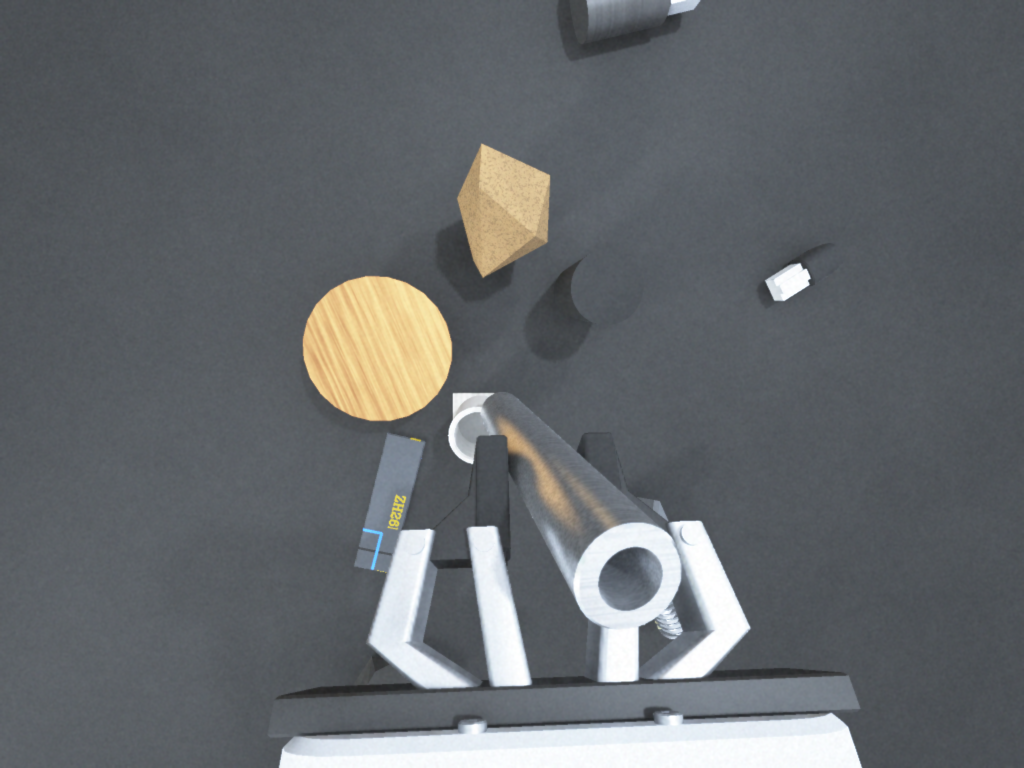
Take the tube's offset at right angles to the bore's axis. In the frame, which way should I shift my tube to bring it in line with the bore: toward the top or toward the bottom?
bottom
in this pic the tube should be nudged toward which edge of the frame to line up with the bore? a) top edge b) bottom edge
b
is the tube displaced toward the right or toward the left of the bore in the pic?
toward the right
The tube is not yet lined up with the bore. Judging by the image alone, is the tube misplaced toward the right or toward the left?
Toward the right
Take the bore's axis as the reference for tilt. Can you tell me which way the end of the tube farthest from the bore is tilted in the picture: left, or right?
Right
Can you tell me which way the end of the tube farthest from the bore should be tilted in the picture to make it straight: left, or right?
Left
